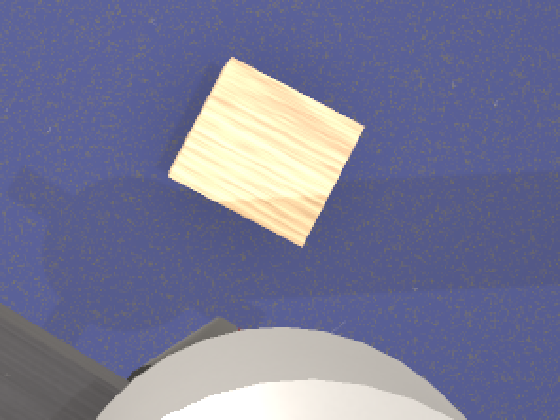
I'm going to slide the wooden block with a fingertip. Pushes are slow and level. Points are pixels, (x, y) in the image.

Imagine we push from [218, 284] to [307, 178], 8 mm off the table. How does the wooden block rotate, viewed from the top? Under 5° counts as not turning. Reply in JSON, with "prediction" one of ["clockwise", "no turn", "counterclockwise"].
{"prediction": "counterclockwise"}
